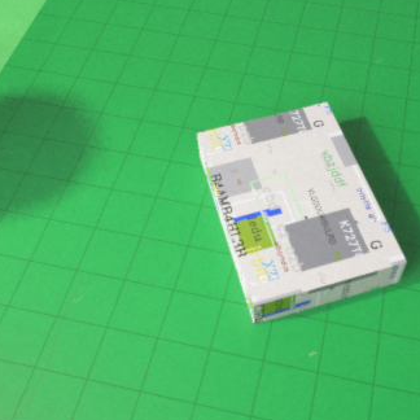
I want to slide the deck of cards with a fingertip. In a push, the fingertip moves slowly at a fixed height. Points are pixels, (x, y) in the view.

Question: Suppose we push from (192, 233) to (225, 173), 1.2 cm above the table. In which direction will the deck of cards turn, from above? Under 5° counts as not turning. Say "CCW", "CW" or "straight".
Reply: CW
